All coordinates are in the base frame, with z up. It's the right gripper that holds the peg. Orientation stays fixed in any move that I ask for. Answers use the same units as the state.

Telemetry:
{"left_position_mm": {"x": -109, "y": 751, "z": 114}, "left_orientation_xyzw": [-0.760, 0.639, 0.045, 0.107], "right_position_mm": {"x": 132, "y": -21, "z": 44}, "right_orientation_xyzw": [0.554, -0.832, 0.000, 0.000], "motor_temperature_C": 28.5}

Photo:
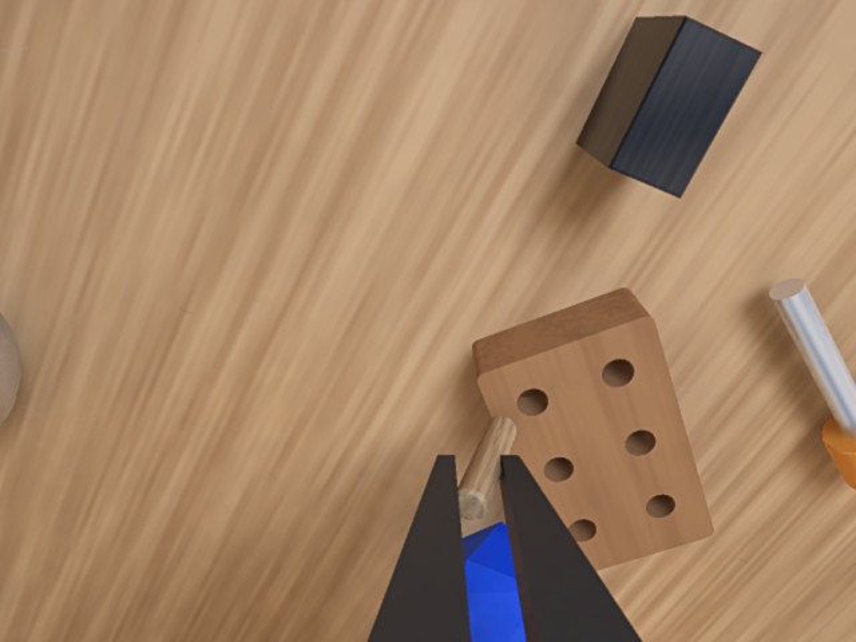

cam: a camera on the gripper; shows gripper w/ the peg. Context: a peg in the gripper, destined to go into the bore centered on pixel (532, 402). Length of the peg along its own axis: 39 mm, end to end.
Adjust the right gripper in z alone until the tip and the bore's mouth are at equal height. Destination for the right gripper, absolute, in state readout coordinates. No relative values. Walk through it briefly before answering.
Now at {"x": 132, "y": -21, "z": 44}
Move by {"x": 0, "y": 0, "z": -2}
x: 132 + 0 = 132
y: -21 + 0 = -21
z: 44 - 2 = 42
Answer: {"x": 132, "y": -21, "z": 42}

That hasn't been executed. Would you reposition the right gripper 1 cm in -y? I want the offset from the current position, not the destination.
{"x": 0, "y": -10, "z": 0}
